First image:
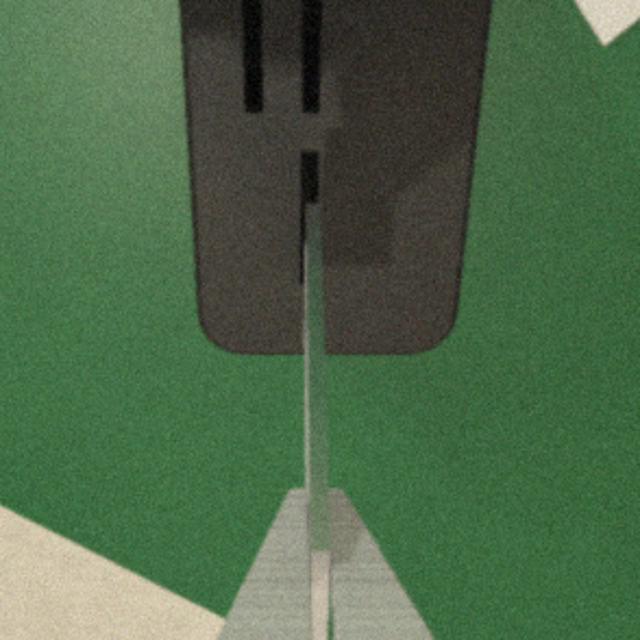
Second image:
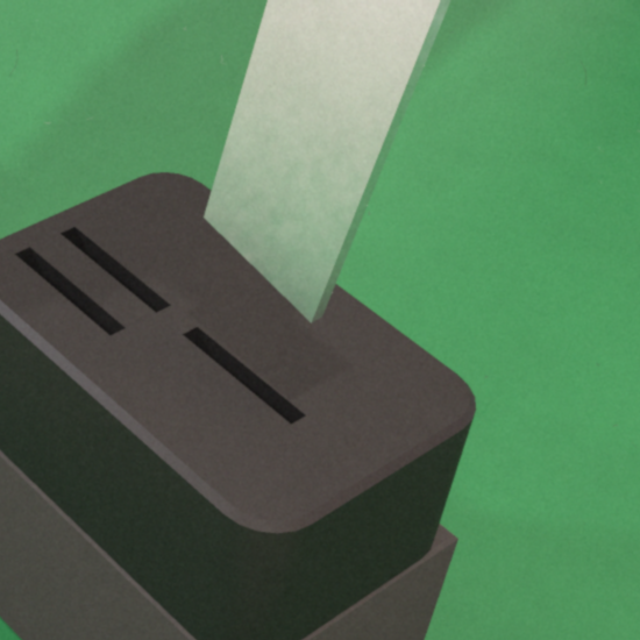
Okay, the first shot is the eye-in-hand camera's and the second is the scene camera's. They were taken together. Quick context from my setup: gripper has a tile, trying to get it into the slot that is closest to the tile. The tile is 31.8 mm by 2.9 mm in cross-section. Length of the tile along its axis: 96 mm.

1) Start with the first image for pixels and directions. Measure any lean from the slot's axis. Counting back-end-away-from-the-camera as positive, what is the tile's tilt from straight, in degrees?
9 degrees

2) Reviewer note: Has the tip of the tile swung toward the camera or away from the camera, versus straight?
The tip has swung 9° toward the camera.
